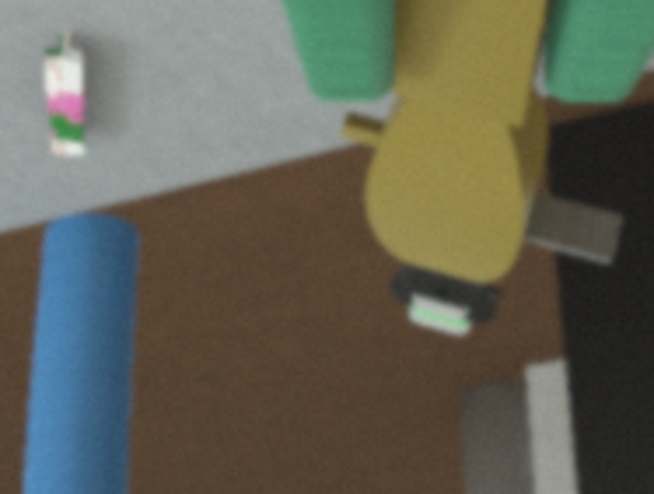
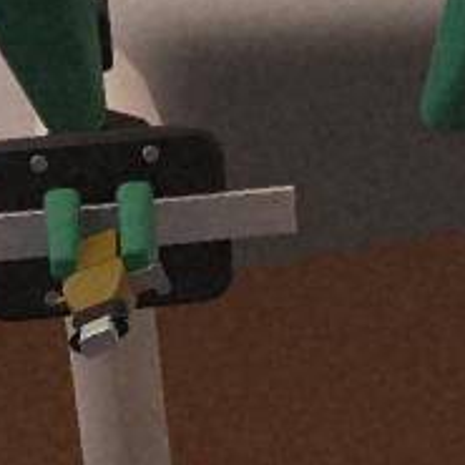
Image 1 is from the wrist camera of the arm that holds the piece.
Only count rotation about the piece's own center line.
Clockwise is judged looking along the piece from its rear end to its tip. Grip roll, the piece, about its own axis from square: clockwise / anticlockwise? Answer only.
clockwise

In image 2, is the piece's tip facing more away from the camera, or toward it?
toward
